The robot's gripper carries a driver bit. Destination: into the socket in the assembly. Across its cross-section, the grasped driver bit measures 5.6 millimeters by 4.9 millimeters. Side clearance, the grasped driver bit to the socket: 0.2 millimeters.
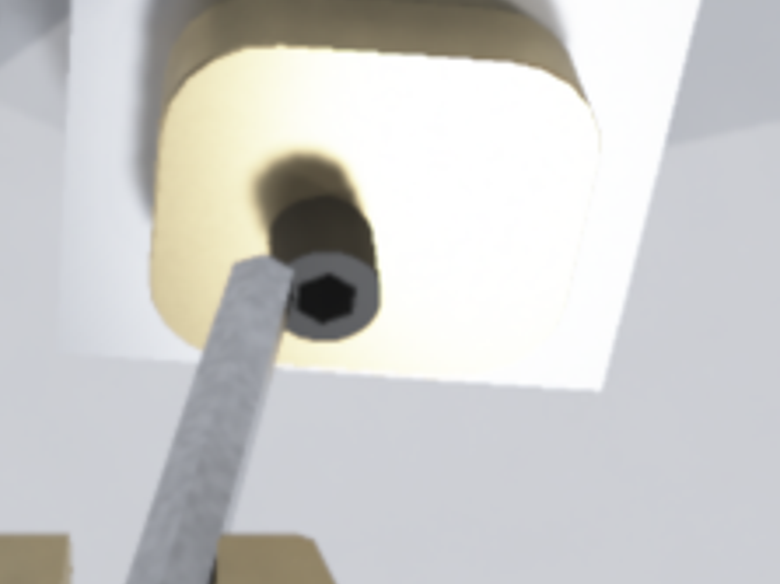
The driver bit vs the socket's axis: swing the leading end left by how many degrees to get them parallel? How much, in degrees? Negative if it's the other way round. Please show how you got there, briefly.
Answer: Leading end at (264, 277)
20 mm back along its center line: (200, 488)
If it were straight, that would be at (268, 487)
The difference has a component of 68.4 px left
At about 15.17 px/mm, that's 68.4 / 15.17 = 4.5 mm
Its tail end leans asin(4.5 / 20) = 13° that way, so its leading end points right
Answer: +13
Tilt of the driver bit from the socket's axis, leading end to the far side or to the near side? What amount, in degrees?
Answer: near side, 1°
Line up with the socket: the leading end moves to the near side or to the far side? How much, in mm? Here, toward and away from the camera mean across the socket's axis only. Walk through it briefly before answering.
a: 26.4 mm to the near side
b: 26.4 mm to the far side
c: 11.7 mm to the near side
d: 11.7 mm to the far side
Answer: Leading end at (264, 277), socket at (325, 298)
Gap along the axis ≈ 10.3 mm
Pushed straight in, it lands at (262, 194)
Its miss has a component of 107.2 px to the near side
Scale that way ≈ 9.15 px/mm
Offset = 107.2 / 9.15 = 11.7 mm
Answer: d
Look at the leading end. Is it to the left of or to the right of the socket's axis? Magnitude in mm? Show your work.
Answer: Leading end at (264, 277), socket at (325, 298)
Gap along the axis ≈ 10.3 mm
Pushed straight in, it lands at (262, 194)
Its miss has a component of 58.1 px left
Scale that way ≈ 11.47 px/mm
Offset = 58.1 / 11.47 = 5.1 mm
Answer: left, 5.1 mm
